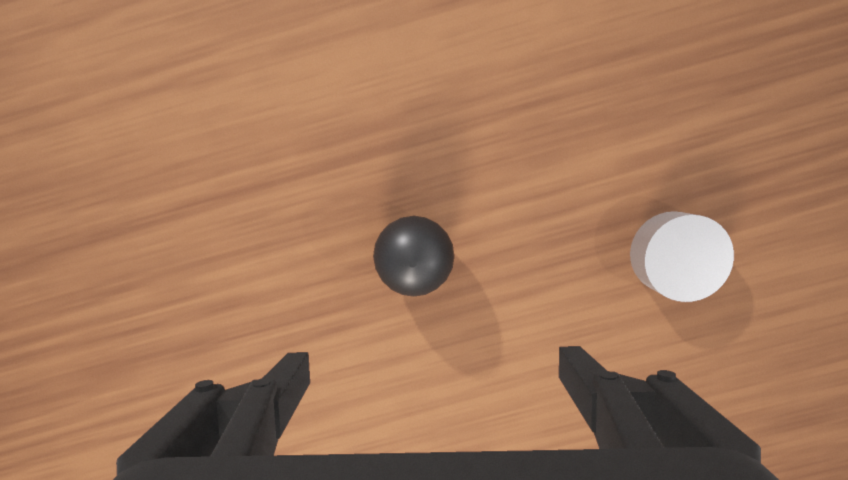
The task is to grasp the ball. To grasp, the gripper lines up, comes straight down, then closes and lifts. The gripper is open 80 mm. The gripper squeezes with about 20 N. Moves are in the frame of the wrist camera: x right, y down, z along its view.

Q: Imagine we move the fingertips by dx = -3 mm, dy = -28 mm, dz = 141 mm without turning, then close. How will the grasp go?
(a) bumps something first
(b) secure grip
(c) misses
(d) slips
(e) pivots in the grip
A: b
